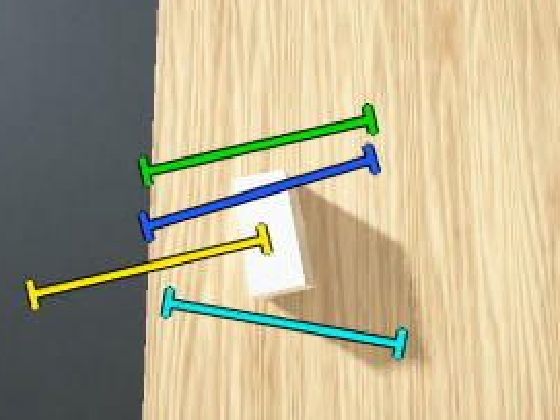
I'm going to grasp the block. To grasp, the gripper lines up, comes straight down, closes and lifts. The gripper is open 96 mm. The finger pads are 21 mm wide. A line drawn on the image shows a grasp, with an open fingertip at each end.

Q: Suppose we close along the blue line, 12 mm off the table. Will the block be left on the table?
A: No.
